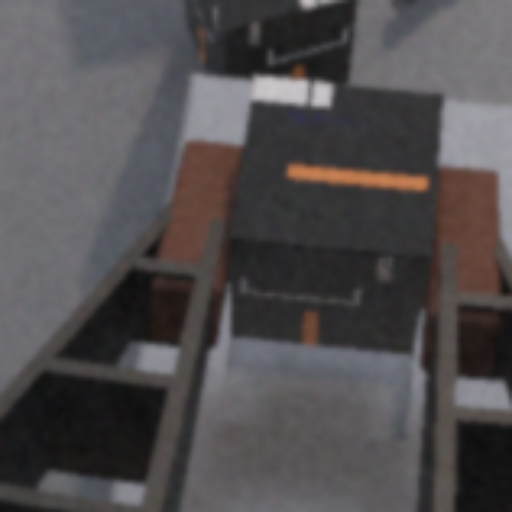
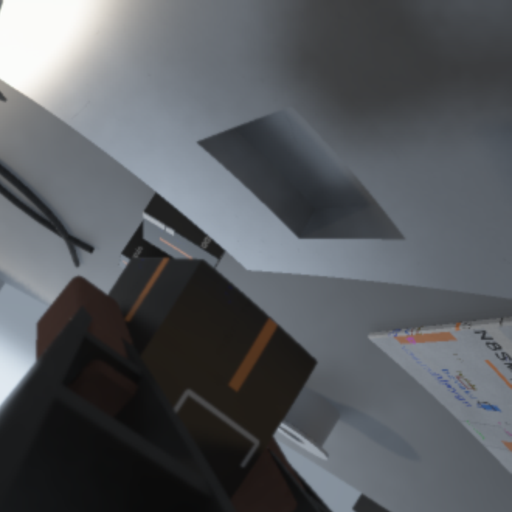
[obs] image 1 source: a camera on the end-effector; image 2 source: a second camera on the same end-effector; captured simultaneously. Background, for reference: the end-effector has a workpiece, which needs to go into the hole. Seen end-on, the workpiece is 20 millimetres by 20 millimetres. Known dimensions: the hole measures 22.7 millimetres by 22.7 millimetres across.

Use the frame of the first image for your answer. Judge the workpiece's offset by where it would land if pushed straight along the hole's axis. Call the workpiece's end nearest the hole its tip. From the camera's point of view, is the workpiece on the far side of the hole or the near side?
The far side
